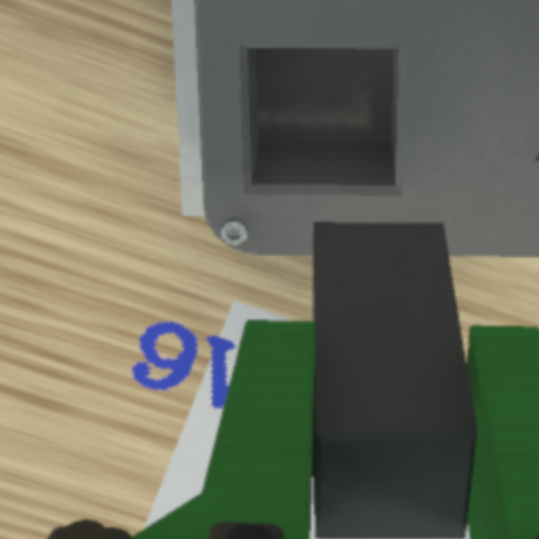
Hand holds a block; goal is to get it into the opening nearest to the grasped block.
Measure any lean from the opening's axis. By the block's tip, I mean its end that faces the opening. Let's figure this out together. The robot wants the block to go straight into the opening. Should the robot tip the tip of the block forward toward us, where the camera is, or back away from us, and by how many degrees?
Back away from us, 9.9 degrees.

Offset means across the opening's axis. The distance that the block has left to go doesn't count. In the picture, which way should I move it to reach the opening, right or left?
left

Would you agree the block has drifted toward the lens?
No

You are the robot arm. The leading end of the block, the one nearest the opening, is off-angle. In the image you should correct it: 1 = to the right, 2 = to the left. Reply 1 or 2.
1

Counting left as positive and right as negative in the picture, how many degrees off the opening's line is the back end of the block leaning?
-1.7°

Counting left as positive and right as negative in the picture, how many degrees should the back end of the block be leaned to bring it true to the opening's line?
1.7°
